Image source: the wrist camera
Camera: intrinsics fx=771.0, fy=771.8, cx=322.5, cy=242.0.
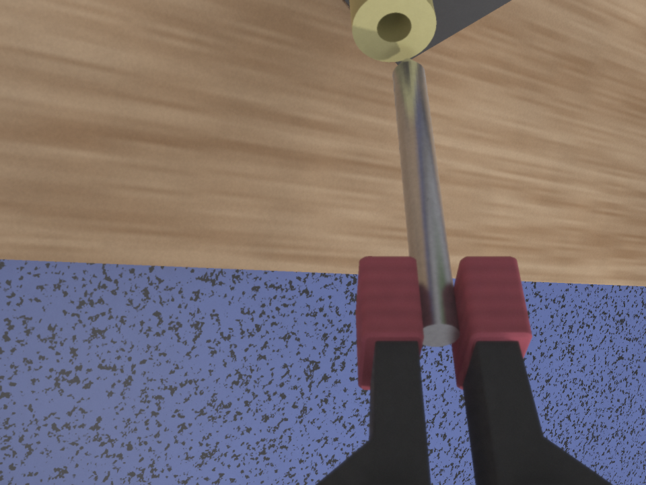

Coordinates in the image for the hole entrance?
[394, 27]
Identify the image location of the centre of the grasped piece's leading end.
[407, 61]
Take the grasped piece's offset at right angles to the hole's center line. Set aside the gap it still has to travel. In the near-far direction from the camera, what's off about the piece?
It's too far from the camera.
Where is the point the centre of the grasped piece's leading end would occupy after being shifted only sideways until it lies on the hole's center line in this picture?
[395, 36]
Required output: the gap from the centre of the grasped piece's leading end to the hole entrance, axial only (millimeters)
3.2
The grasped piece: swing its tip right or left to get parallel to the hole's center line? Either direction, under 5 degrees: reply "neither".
neither
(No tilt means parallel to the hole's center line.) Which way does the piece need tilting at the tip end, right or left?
Left
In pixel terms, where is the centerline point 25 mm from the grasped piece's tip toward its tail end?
[416, 142]
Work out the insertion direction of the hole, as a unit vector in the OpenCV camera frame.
[-0.03, -0.77, 0.64]
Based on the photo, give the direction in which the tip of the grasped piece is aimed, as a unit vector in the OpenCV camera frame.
[0.00, -0.78, 0.62]
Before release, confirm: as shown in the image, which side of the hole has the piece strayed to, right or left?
Right
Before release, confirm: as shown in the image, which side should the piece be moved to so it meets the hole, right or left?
Left
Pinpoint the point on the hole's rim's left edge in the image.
[377, 30]
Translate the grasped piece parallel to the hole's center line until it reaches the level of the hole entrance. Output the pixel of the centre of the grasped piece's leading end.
[405, 53]
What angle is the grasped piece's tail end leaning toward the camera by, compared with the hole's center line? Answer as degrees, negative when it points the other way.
-1
